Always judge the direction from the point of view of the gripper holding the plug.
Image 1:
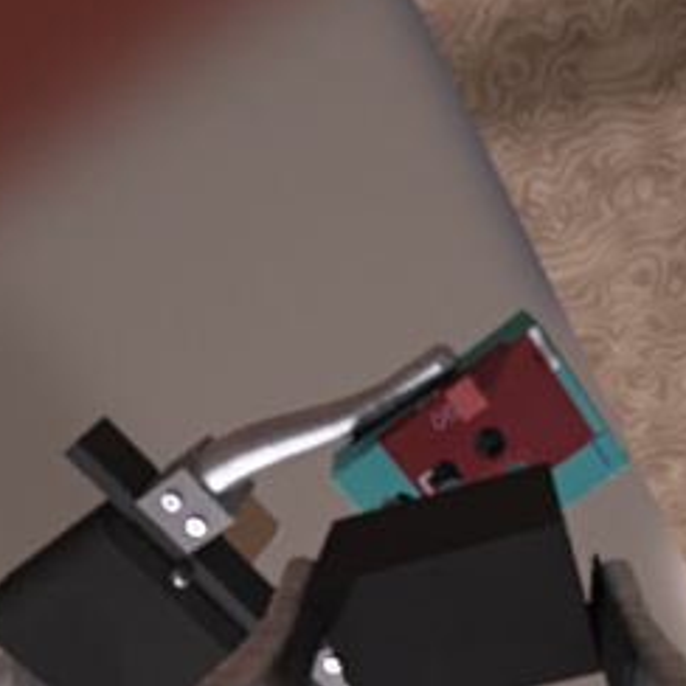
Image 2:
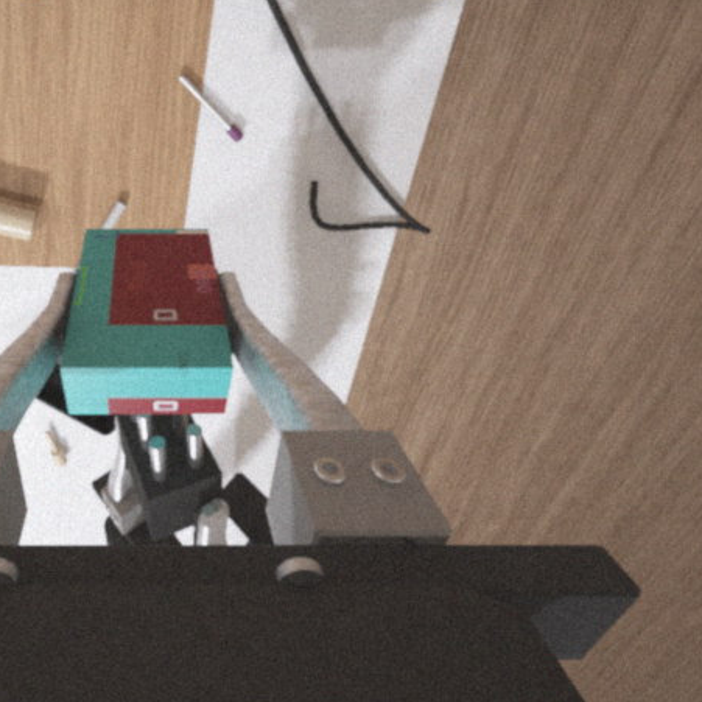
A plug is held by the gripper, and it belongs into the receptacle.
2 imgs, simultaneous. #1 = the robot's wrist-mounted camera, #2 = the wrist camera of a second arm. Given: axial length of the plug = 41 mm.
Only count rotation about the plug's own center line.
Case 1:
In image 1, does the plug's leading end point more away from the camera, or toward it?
away

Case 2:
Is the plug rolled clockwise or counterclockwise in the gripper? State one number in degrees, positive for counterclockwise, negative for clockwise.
17
